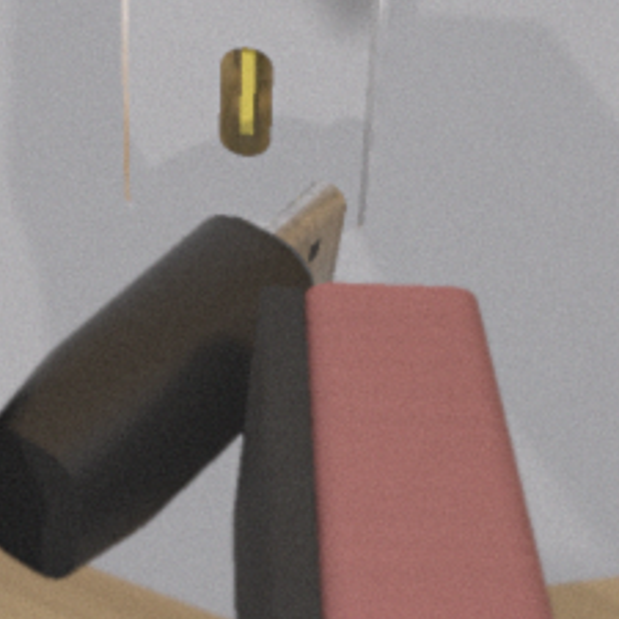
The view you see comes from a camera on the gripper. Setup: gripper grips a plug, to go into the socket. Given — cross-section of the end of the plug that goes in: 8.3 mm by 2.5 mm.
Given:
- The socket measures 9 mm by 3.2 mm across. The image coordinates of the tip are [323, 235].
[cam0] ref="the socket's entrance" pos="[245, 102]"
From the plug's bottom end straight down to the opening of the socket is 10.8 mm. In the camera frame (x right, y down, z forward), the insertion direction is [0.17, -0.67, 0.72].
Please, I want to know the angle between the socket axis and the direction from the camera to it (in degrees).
43°

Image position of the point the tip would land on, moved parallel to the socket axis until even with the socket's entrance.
[342, 108]

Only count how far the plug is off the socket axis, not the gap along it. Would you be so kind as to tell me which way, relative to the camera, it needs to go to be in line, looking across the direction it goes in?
Away from the camera

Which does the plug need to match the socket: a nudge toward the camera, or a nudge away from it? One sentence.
It needs a nudge away from the camera.

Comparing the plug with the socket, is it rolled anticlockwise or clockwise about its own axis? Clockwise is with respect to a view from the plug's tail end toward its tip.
Clockwise

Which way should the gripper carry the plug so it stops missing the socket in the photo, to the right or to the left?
It should carry it to the left.

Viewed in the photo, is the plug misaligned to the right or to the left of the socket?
Right

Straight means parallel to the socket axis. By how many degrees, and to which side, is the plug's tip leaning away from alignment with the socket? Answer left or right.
28 degrees, right

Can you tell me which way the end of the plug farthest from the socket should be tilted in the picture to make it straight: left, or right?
Right

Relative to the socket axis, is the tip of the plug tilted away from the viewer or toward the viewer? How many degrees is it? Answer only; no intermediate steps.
Away, 5°

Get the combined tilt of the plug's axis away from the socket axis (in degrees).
28°
